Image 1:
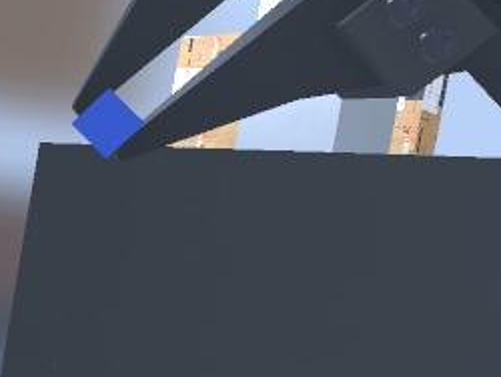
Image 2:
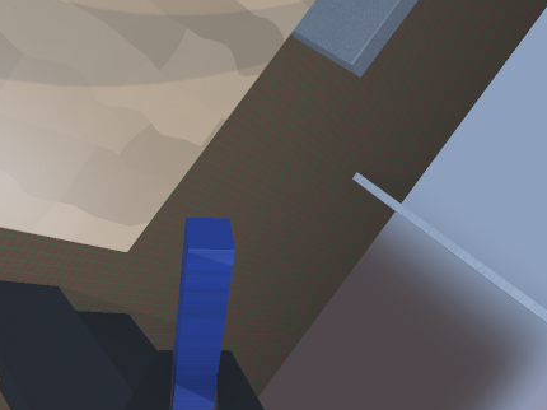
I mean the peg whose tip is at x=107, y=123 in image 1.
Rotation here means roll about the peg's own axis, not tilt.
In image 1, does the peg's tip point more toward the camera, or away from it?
Toward

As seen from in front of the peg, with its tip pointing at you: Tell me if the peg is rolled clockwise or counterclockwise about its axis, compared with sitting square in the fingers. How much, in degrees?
3.5 degrees counterclockwise
